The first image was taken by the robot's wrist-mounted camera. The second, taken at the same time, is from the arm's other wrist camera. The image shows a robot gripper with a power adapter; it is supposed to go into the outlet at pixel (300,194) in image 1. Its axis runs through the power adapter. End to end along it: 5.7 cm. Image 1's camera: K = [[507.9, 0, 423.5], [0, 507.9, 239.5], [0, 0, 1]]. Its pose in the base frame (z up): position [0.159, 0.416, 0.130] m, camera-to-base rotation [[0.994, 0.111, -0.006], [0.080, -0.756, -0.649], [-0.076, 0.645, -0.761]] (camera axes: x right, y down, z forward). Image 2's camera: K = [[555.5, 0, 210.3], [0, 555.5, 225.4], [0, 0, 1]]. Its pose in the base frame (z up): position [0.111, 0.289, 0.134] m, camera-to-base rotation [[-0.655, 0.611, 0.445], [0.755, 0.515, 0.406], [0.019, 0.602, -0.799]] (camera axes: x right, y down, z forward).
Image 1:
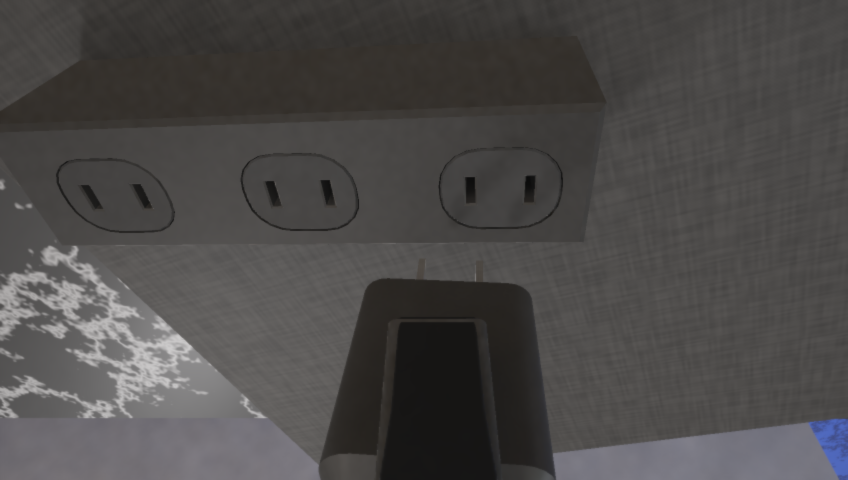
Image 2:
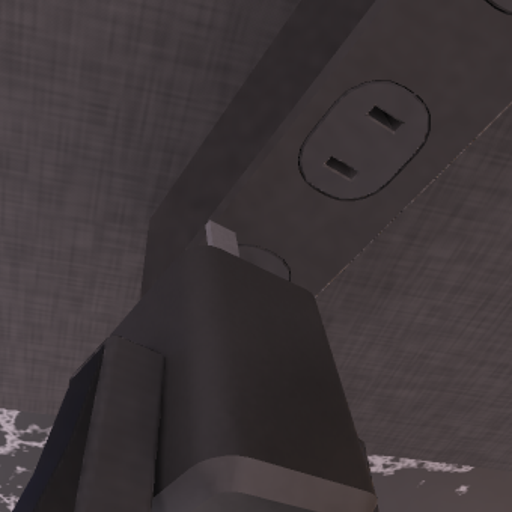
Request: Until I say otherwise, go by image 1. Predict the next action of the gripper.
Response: Tilt the power adapter's back end 4° farther from the camera, pivoting on its tip. Turn it 3° counterclockwise, as seen from its back end. Shift the power adapter 37 mm left and 5 mm closer to the camera. Then slide it straight in.
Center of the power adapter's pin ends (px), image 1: [450, 269]
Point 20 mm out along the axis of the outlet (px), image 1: [273, 253]
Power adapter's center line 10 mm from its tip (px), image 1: [448, 299]
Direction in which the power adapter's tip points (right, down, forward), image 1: [0.08, -0.58, 0.81]
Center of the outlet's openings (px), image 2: [363, 145]
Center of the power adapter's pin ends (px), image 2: [202, 248]
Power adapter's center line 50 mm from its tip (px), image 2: [228, 491]
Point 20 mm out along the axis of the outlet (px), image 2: [391, 203]
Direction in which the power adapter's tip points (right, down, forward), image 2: [-0.08, -0.63, 0.77]
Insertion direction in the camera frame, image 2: [-0.02, -0.60, 0.80]
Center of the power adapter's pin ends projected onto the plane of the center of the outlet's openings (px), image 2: [202, 226]
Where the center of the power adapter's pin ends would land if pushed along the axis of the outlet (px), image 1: [451, 248]
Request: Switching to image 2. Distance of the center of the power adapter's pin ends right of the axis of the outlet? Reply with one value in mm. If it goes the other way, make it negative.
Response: -35
